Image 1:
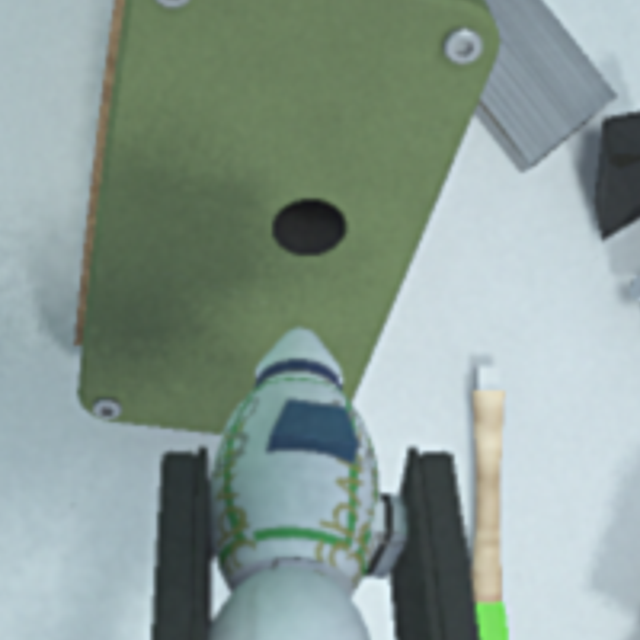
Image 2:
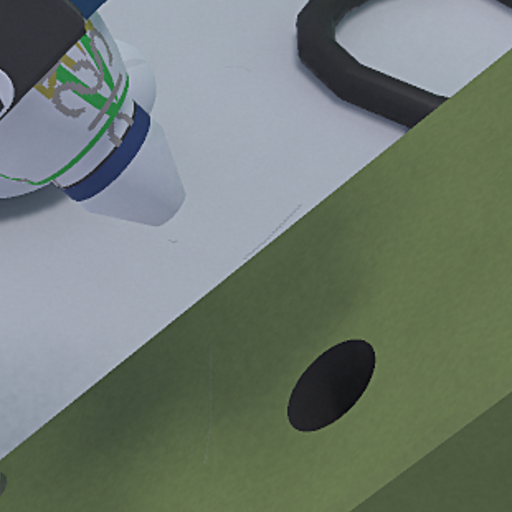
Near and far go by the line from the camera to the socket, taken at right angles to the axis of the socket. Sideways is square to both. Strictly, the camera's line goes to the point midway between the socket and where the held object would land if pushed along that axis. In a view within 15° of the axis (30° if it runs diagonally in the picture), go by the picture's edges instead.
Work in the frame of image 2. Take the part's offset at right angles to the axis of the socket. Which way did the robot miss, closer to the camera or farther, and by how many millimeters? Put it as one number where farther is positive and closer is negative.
+2 mm
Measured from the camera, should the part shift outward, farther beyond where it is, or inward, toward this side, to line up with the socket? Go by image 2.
Inward
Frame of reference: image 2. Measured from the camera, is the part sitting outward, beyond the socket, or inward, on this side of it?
Outward
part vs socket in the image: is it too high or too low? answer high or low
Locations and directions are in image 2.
high
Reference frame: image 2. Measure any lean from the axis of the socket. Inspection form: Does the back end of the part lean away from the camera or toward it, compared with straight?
The back end leans 4° away from the camera.
